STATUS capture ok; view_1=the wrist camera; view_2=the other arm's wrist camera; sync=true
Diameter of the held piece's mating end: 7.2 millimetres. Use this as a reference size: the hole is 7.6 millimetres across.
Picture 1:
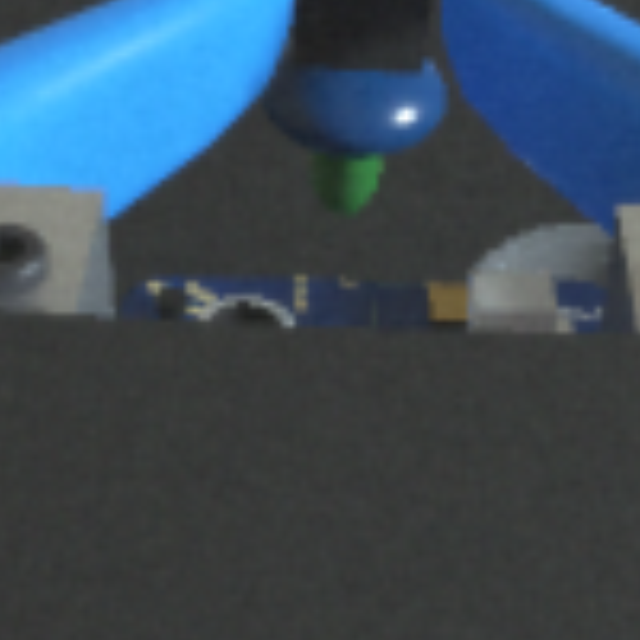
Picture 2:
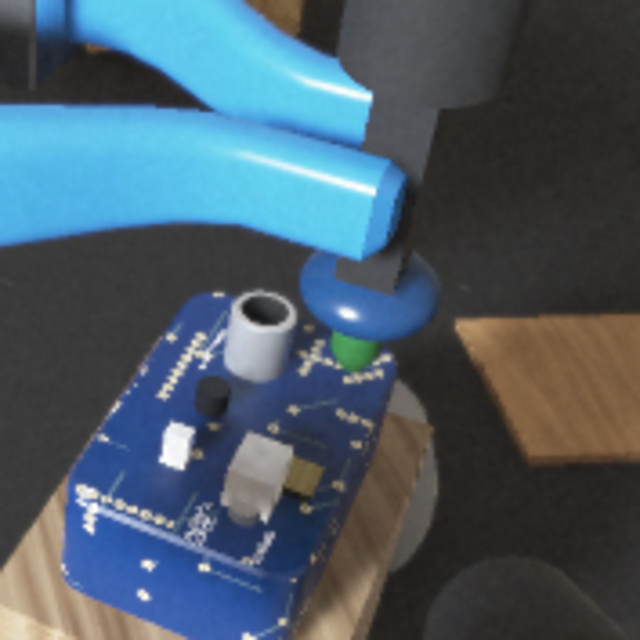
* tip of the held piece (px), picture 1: x=341, y=203
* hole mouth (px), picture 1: x=243, y=326
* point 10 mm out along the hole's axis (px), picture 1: x=242, y=247
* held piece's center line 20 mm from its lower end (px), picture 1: x=357, y=44
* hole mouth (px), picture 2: x=264, y=310
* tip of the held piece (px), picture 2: x=352, y=362
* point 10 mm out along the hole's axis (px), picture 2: x=274, y=258
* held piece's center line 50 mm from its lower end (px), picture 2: x=423, y=62
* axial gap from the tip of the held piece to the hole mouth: 3.6 mm
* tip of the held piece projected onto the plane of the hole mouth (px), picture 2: x=347, y=380
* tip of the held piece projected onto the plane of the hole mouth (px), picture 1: x=340, y=230
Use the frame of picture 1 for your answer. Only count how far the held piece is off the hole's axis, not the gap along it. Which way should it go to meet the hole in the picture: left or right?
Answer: Left
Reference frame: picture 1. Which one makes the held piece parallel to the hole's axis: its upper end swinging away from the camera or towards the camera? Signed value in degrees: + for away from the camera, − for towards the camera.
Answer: +0.4
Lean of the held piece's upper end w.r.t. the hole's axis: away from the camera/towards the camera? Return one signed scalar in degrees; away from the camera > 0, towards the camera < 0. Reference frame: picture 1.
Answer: -0.4
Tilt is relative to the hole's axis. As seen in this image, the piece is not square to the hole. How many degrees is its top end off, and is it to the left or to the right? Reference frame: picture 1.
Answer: 3.3 degrees, to the right
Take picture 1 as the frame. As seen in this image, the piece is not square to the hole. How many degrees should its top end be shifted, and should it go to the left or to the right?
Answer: 3.3 degrees, to the left
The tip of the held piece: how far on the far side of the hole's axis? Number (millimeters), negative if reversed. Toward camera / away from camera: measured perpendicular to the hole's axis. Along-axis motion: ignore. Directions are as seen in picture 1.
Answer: +16.0
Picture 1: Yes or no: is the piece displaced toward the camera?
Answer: No
